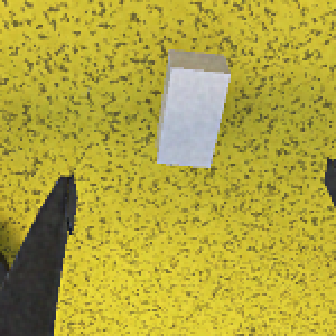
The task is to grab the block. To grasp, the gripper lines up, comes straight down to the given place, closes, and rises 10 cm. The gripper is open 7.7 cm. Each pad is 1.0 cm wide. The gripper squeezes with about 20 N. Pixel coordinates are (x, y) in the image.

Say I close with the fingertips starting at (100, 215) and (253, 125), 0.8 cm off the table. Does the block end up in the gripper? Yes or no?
No
